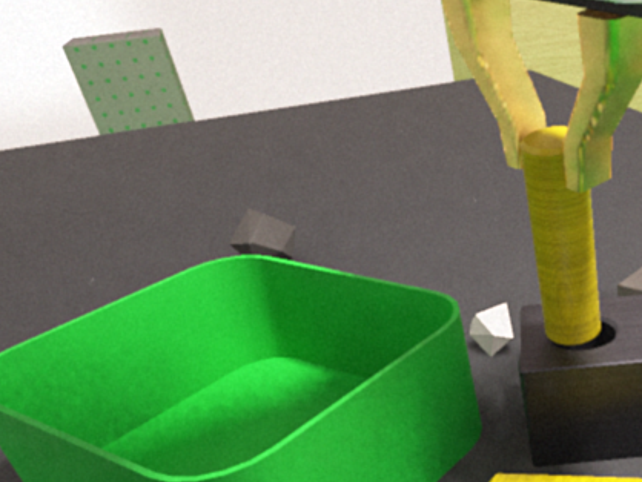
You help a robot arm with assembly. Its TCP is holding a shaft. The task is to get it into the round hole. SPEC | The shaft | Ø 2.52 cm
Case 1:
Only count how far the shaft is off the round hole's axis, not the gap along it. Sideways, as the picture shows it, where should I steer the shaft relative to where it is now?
Further right
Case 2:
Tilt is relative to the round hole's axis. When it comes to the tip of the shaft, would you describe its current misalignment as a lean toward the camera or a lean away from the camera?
Away
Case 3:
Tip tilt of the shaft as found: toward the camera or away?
As found, the tip is tilted 7° away from the camera.
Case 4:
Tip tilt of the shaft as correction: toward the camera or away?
As correction, the tip should be tilted 7° toward the camera.
